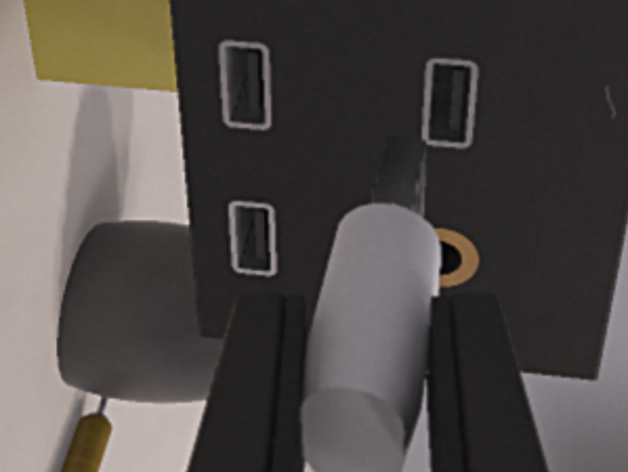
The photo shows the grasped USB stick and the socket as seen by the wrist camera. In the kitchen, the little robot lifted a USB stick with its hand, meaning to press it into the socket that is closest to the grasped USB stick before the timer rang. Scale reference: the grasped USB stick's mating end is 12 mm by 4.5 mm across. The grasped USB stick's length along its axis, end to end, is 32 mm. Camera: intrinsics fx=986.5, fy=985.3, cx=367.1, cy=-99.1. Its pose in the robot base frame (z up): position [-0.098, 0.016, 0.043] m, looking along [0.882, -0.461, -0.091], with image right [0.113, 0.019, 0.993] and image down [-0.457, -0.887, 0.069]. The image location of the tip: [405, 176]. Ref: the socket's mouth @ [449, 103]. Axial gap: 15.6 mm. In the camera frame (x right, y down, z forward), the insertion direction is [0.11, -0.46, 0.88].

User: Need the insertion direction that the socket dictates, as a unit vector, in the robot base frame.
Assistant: [1.00, 0.00, 0.00]
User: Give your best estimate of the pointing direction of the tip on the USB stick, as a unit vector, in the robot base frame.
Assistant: [1.00, 0.00, 0.06]
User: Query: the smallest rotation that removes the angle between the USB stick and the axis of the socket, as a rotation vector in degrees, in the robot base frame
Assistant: [0, 4, 0]
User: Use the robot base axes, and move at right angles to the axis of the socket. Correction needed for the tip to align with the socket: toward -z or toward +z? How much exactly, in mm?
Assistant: 4 mm +z
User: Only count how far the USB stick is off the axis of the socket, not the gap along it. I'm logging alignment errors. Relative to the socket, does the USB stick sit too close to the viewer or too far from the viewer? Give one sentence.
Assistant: It sits too close to the viewer.
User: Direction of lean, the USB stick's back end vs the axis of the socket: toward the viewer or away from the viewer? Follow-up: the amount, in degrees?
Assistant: 0°
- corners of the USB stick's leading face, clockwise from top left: [386, 133], [426, 138], [423, 218], [385, 213]
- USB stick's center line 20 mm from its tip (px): [375, 323]
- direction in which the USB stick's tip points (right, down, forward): [0.17, -0.45, 0.87]
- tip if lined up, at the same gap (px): [443, 191]
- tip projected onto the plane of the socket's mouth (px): [415, 90]
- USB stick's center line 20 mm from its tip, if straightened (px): [388, 324]
